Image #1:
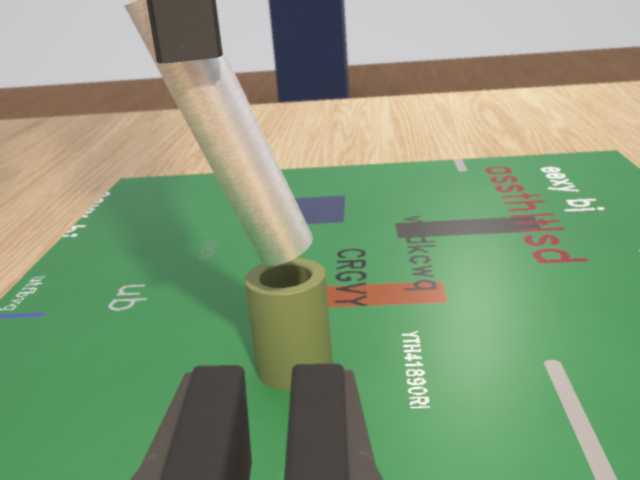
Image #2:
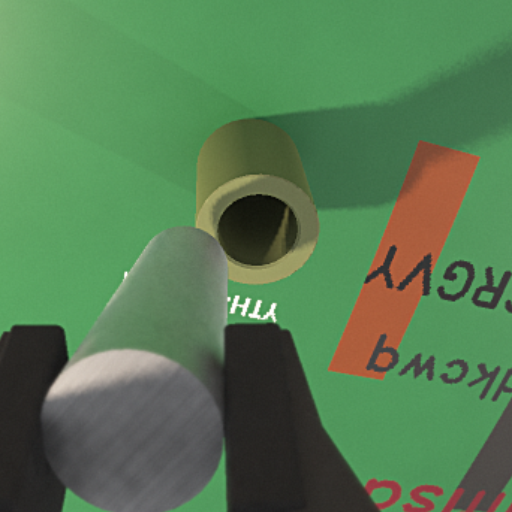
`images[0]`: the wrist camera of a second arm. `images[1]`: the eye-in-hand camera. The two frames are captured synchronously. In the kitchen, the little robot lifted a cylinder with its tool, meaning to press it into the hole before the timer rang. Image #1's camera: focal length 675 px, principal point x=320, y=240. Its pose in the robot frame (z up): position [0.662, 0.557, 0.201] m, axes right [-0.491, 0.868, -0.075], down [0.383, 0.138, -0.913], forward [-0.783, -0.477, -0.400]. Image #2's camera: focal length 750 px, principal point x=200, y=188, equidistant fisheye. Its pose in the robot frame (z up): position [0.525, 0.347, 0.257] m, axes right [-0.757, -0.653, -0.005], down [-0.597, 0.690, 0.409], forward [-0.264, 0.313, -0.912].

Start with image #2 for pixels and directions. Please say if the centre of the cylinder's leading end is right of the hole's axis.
No
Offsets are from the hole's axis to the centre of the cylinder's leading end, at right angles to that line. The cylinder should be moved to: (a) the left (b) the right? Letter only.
b
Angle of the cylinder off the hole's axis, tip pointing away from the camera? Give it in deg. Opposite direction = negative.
19
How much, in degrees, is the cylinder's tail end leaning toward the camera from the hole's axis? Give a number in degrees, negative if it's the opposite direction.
19
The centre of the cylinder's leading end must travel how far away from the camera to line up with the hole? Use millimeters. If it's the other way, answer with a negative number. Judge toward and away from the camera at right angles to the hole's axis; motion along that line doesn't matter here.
1.5
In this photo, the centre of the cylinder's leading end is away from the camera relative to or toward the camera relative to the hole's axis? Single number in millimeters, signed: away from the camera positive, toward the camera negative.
-1.5
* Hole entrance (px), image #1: x=285, y=274
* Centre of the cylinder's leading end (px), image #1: x=286, y=247
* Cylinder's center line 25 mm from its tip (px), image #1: x=258, y=193
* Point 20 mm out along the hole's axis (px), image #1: x=280, y=231
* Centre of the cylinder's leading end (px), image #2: x=183, y=269
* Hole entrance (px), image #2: x=257, y=232
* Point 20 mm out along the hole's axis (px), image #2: x=262, y=268
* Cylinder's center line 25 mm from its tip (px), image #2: x=176, y=291
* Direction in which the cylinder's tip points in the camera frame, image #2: [0.04, -0.09, 1.00]
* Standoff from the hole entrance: 21.2 mm
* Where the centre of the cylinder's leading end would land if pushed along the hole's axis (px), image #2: x=185, y=230
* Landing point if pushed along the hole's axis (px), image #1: x=291, y=296
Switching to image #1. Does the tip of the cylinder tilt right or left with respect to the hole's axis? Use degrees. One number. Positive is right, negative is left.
19
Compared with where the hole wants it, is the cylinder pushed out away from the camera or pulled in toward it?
Pulled in
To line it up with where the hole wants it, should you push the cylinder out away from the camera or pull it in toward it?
Push out
